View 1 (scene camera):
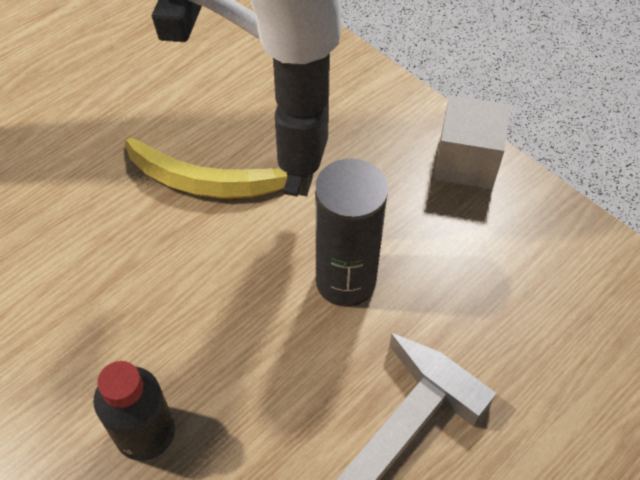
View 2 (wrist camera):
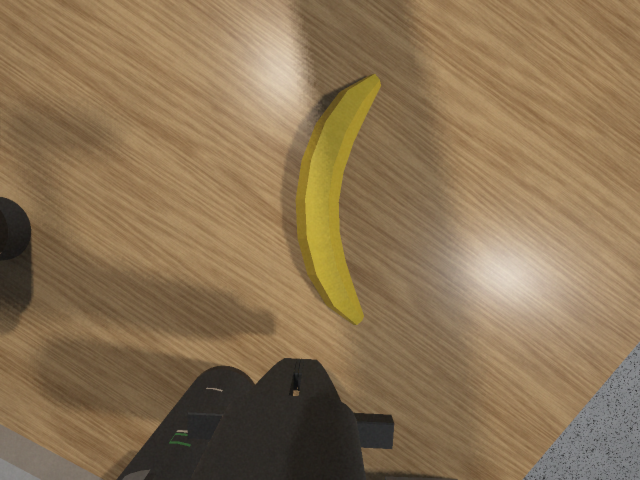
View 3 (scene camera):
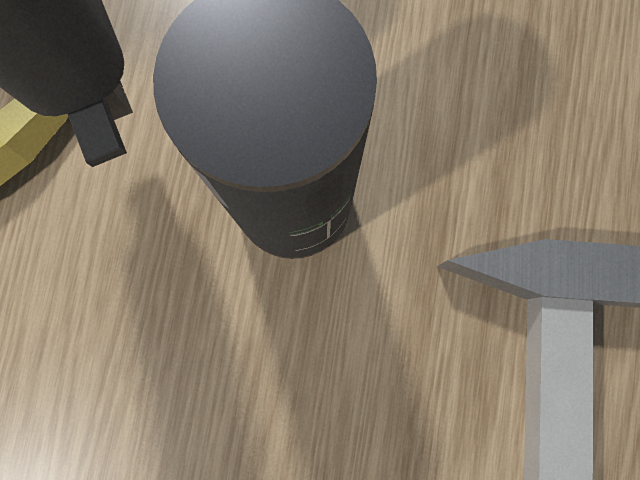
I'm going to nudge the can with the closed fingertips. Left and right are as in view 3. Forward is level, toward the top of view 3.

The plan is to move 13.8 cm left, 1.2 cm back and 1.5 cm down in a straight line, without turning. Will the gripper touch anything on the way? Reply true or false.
false
